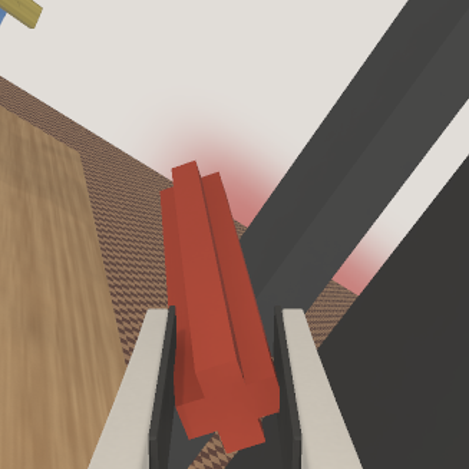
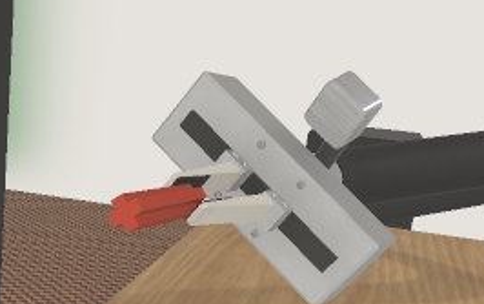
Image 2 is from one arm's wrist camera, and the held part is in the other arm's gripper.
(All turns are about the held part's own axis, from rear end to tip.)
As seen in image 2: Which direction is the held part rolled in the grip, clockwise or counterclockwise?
Clockwise
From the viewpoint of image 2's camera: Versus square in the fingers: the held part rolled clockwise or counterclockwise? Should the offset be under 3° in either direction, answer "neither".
Clockwise
